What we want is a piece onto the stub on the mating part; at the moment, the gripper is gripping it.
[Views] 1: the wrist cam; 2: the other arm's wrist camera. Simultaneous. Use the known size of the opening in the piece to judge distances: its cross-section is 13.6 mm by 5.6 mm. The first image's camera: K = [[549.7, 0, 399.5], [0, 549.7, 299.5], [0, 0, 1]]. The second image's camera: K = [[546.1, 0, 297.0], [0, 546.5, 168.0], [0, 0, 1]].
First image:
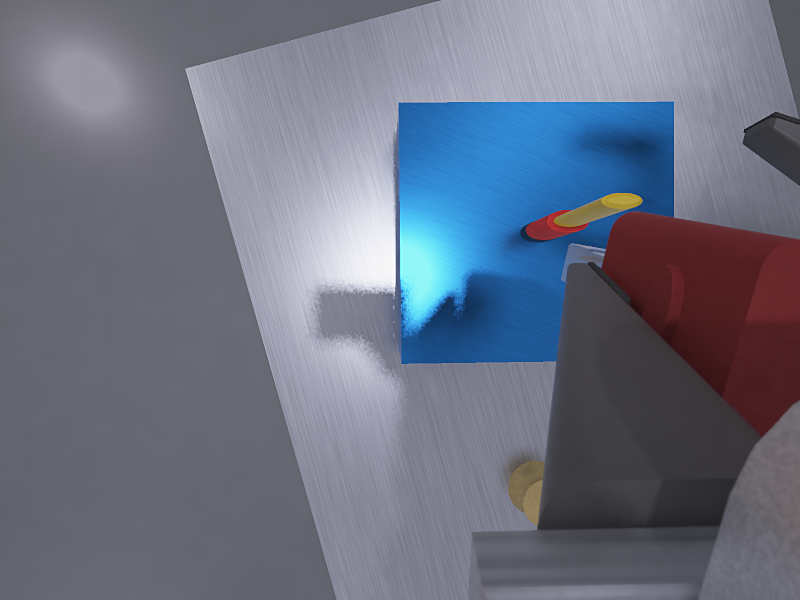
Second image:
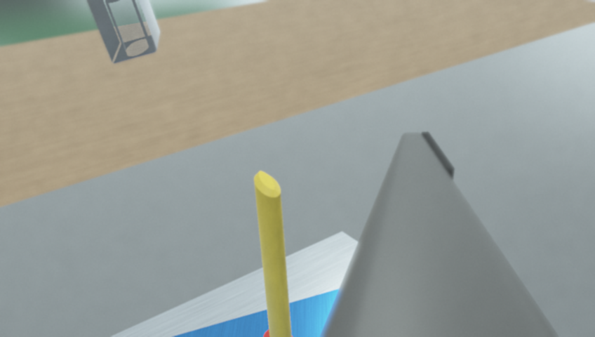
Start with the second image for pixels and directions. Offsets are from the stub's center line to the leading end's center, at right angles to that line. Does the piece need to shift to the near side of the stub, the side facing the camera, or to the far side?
near

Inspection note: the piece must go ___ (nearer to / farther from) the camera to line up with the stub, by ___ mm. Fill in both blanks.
Nearer to, 16.0 mm

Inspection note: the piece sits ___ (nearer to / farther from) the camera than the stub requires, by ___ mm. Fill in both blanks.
Farther from, 16.0 mm

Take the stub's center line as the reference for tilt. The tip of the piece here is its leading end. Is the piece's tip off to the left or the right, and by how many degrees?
The right, 10°

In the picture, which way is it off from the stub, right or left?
left

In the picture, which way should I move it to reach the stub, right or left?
right

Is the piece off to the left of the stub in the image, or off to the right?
It's off to the left.
